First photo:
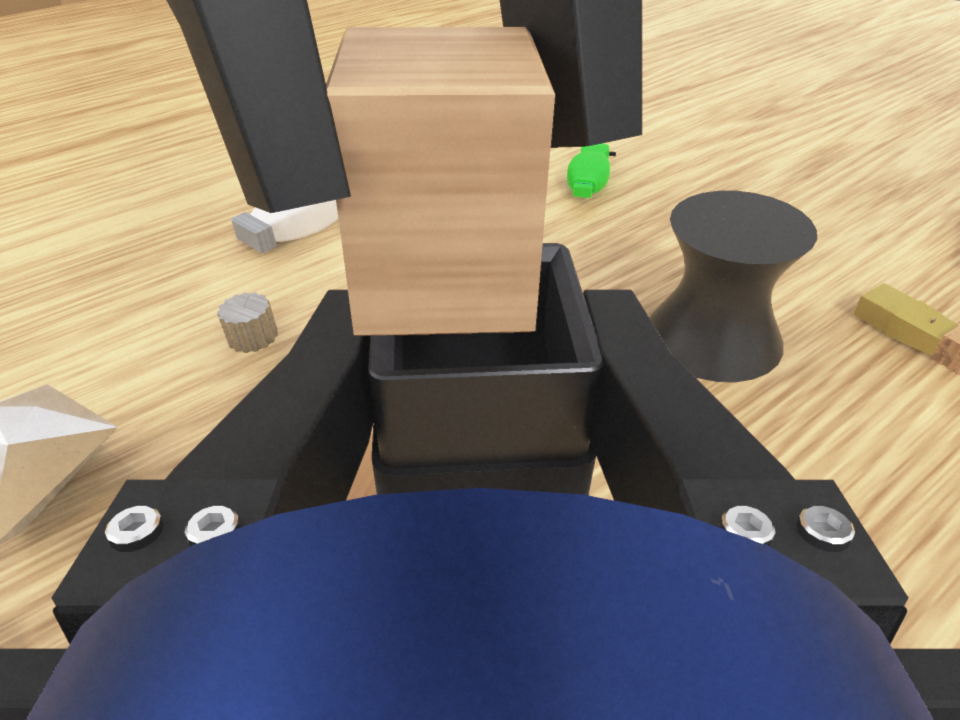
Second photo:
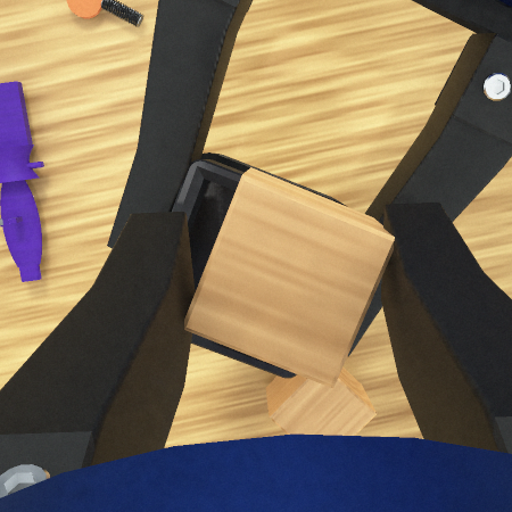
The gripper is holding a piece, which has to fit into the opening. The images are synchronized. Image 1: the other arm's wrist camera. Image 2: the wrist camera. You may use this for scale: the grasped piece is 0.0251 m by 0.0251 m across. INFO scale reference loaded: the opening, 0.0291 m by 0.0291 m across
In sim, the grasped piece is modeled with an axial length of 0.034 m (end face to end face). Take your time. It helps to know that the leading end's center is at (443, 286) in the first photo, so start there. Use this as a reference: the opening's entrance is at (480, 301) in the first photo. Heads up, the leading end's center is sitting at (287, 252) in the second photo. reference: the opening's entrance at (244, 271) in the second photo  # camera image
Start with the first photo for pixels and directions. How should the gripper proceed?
Move the piece 5.8 mm right and 7.9 mm away from the camera. Then slide it straight in.

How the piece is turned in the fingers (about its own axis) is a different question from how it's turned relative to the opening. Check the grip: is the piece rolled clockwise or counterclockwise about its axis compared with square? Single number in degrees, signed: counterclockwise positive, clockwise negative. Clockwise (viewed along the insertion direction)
-24
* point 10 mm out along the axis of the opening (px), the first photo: (480, 251)
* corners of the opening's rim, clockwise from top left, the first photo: (396, 257), (551, 252), (579, 354), (392, 361)
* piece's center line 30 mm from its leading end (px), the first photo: (439, 86)
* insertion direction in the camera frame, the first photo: [-0.01, 0.75, 0.66]
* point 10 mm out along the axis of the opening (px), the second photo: (243, 278)
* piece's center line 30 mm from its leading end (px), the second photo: (288, 280)
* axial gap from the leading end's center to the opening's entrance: 8.9 mm
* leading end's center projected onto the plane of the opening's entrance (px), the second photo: (286, 247)
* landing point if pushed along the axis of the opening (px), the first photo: (445, 330)

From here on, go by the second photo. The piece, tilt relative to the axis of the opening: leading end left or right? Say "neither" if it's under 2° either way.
neither
